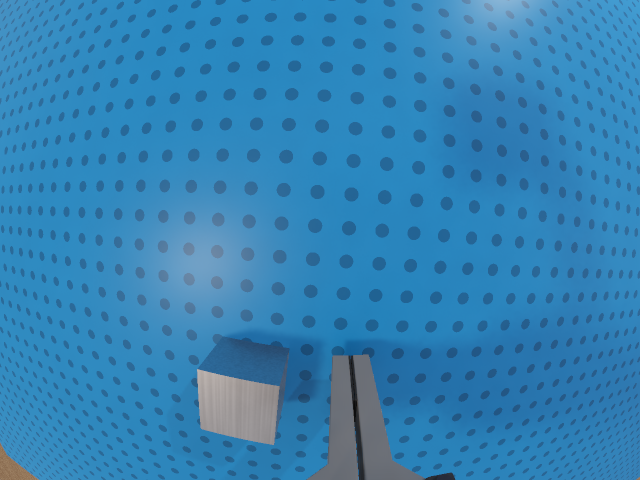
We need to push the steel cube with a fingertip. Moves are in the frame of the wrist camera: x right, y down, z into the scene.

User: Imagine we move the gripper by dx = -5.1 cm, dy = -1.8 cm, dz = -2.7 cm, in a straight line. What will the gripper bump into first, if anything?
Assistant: The steel cube

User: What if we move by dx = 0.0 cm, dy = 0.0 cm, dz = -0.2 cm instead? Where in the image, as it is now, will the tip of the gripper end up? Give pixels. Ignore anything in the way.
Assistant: (350, 371)

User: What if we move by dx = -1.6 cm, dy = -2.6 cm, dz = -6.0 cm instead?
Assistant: (299, 377)

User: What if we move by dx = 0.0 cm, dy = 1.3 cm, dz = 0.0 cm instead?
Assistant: (349, 397)
